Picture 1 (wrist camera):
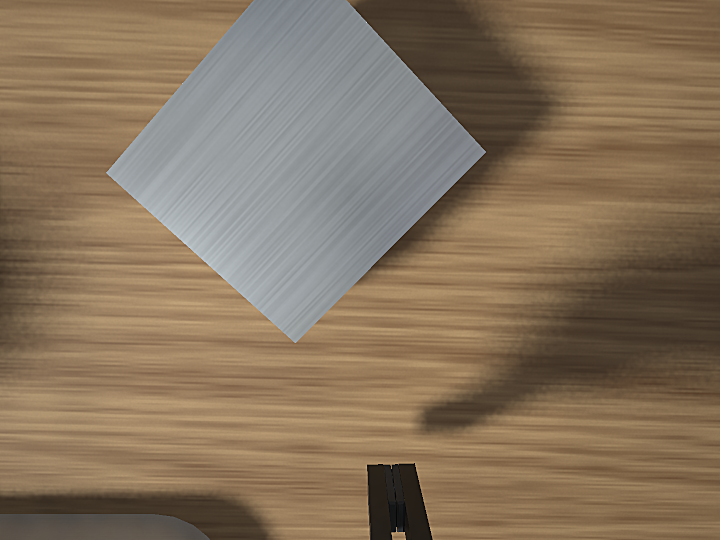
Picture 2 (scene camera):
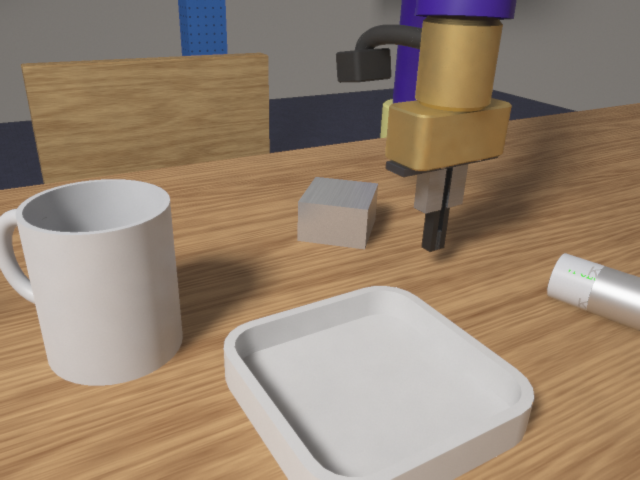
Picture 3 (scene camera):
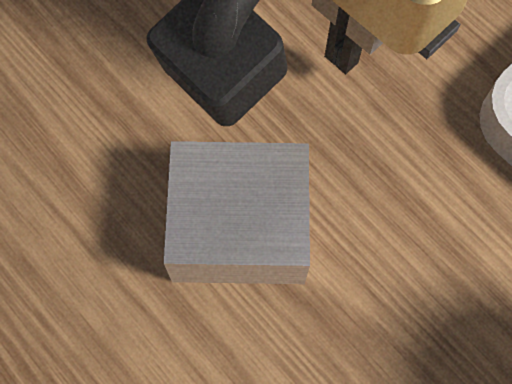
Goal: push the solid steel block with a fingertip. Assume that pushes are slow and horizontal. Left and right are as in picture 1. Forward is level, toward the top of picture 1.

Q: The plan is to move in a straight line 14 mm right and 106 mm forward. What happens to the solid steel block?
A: It slides, and turns counterclockwise by about 25° (seen from above).
